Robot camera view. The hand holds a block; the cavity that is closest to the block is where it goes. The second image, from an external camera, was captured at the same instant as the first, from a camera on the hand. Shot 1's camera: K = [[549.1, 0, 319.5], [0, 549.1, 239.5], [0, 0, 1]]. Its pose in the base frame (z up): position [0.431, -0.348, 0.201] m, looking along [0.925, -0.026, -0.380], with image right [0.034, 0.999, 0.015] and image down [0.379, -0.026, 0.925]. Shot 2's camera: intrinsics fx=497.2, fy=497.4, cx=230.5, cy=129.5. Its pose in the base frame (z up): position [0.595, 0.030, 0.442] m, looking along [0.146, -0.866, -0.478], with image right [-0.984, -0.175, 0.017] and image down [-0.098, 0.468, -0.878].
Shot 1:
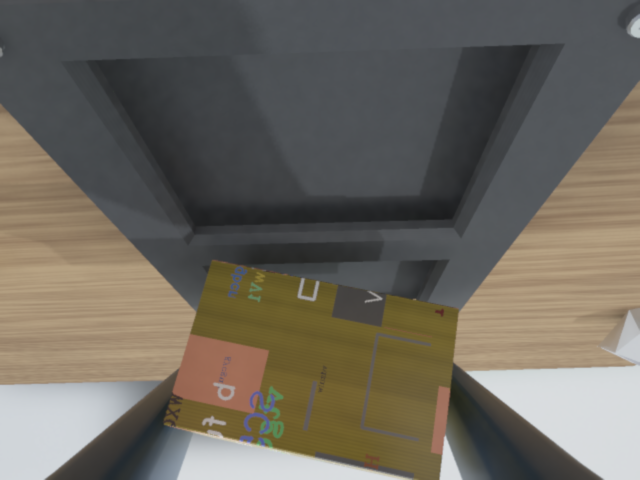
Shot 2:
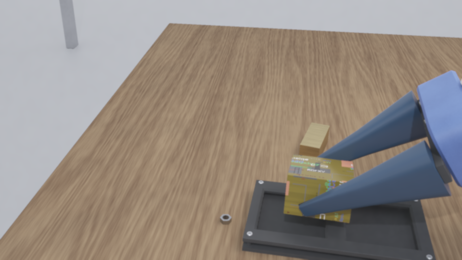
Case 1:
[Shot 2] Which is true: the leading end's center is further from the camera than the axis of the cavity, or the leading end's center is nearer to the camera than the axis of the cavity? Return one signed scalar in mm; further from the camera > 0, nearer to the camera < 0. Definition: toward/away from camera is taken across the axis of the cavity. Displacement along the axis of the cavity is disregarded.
-0.7
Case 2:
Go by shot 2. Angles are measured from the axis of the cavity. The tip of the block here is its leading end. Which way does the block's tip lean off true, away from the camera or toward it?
Toward
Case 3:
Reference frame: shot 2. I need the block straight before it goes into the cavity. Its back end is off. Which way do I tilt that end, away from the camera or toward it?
Toward the camera.
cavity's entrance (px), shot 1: (327,297)
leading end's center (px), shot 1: (331,315)
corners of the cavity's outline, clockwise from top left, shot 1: (211,268), (440,262), (412,319), (246,323)
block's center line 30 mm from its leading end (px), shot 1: (307,428)
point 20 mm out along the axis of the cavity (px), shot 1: (329,361)
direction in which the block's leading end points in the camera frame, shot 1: [0.20, -0.91, 0.37]
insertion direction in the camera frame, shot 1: [-0.01, -0.92, 0.38]
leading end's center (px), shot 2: (317,205)
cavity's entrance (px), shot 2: (293,211)
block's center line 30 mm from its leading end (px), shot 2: (320,174)
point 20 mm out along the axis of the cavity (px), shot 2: (294,193)
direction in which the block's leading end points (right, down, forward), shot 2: [-0.06, 0.96, 0.28]
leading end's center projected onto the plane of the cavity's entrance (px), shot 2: (316,214)
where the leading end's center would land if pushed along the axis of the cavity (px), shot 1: (330,275)
